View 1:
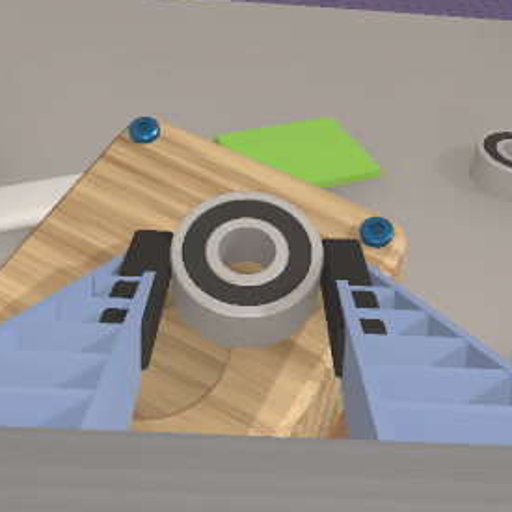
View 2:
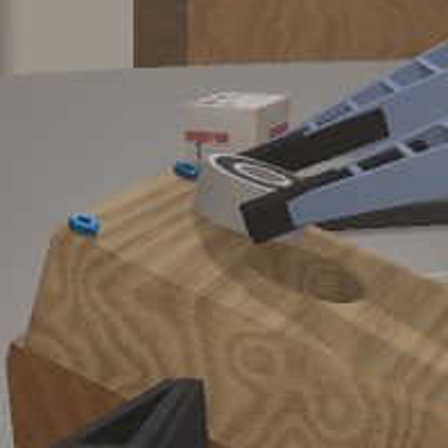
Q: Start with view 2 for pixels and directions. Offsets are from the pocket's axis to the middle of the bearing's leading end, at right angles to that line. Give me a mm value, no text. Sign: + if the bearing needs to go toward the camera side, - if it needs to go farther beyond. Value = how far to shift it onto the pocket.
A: 11.4

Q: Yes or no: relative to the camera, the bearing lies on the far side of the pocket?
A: Yes

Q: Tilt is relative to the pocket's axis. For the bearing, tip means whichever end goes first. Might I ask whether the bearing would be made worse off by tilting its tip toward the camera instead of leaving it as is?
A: Yes

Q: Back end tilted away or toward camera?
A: away

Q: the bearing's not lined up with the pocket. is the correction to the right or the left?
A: to the right

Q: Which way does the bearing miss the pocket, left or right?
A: left

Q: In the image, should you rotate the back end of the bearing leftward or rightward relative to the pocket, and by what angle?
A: Rightward, 1.7°

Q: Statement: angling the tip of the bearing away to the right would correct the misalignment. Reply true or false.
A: false
